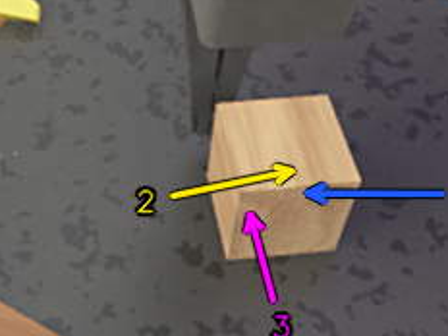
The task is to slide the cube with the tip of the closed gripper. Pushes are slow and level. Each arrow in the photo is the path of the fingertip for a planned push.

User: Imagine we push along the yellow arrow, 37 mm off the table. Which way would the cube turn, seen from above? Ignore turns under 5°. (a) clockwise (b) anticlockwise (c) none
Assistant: b
